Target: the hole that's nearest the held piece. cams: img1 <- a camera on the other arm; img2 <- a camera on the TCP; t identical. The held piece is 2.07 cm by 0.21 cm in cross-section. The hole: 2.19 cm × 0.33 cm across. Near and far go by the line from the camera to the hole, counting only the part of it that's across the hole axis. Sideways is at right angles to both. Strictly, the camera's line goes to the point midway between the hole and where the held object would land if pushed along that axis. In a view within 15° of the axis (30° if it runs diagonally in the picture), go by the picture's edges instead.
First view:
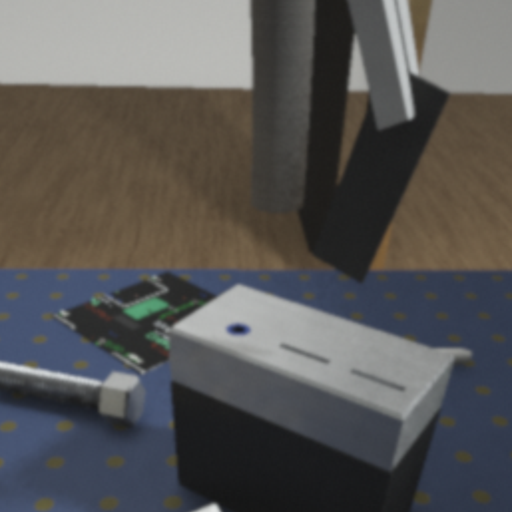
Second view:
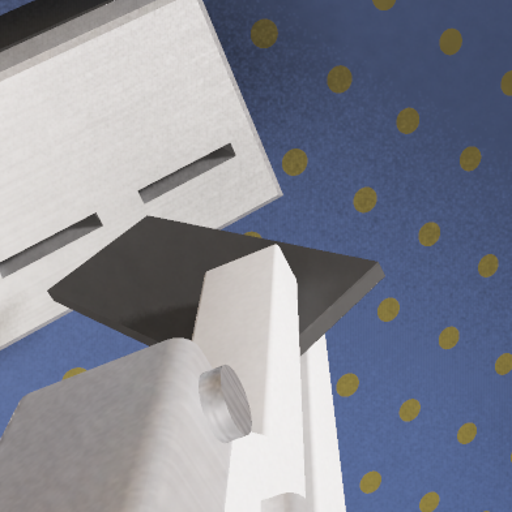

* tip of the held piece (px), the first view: [337, 268]
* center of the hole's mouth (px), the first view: [304, 353]
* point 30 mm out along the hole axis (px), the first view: [311, 278]
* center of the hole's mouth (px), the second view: [49, 245]
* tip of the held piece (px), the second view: [101, 256]
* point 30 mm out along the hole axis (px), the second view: [77, 299]
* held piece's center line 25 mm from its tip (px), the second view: [172, 279]
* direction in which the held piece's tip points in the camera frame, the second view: [-0.57, -0.03, 0.82]
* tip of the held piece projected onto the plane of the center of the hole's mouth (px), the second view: [66, 203]
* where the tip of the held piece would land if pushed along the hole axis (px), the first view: [326, 352]
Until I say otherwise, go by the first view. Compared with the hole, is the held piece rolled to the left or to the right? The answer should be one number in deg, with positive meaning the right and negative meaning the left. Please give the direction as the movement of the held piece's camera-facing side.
4
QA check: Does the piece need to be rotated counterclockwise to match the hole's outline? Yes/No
No
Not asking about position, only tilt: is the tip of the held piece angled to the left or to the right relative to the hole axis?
left
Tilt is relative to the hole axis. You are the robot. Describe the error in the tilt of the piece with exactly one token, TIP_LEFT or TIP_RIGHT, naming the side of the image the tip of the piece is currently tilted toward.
TIP_LEFT
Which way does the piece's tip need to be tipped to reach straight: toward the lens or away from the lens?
Toward the lens, by 3°.
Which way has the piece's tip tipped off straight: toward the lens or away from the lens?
Away from the lens, by 3°.
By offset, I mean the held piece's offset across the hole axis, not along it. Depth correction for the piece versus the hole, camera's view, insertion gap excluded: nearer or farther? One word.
nearer
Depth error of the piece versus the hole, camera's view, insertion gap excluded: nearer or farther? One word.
farther
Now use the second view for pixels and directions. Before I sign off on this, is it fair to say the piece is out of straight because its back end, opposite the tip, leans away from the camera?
No
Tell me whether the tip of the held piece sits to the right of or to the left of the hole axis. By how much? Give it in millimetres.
6.8 mm right
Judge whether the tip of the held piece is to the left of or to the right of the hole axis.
right
